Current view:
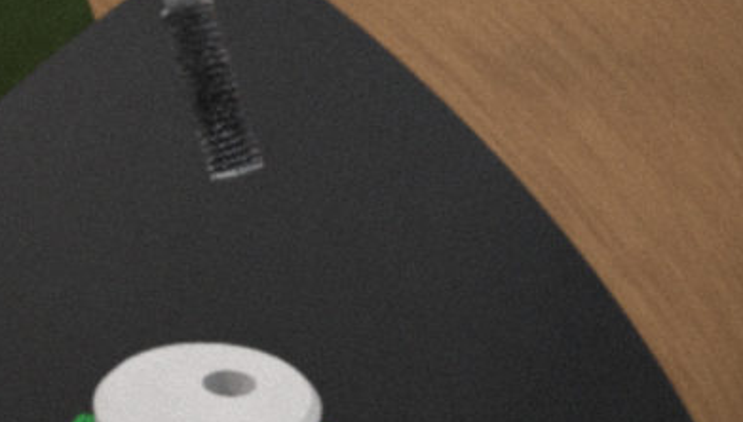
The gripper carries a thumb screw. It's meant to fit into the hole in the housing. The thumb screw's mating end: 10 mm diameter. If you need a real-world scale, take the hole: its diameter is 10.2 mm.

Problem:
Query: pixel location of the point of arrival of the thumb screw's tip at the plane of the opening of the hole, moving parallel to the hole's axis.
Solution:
[229, 360]
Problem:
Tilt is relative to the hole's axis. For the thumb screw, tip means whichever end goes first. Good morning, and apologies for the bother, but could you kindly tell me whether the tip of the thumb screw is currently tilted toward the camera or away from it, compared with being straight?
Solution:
Toward
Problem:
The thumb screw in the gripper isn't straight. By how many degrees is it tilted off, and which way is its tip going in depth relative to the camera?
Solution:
4°, tip toward the camera
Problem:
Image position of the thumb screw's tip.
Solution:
[237, 173]
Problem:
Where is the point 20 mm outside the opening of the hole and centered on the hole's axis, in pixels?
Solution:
[235, 280]
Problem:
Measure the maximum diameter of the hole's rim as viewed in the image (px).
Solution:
55 px
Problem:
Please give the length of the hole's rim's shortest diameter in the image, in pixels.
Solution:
27 px
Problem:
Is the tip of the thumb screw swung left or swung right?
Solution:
It's swung right.
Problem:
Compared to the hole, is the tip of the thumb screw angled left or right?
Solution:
Right.
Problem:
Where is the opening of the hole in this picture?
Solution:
[229, 383]
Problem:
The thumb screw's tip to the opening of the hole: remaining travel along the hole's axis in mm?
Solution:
37 mm
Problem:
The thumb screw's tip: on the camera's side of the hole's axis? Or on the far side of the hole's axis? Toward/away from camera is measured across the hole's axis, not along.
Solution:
far side
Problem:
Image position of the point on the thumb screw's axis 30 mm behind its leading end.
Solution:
[188, 13]
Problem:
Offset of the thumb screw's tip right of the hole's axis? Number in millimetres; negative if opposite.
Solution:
0
